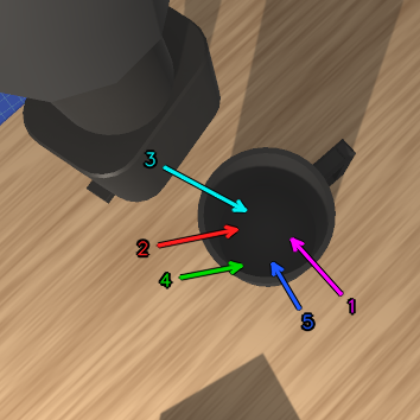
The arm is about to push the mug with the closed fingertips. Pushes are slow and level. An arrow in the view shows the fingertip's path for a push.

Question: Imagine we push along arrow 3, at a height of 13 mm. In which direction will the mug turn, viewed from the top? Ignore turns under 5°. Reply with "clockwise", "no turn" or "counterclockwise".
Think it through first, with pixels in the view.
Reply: The push goes from [164, 167] to [244, 210].
In the view, it goes mostly right.
The center of mass is at [274, 220]. Projected to the push's height, it's at [273, 225].
The push's line passes through the center of mass.
Pushing right, through the center of mass, slides it with almost no turn.
Answer: no turn
